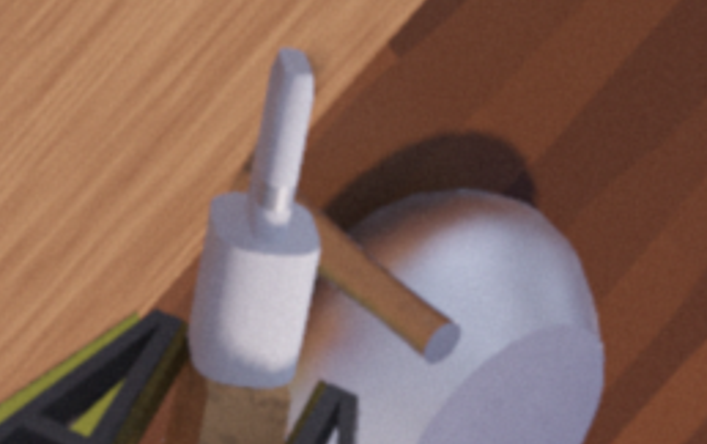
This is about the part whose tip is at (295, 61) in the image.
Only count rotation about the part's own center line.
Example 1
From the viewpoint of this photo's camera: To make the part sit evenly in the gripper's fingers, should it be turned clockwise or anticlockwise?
Clockwise
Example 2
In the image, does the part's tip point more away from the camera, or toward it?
Toward
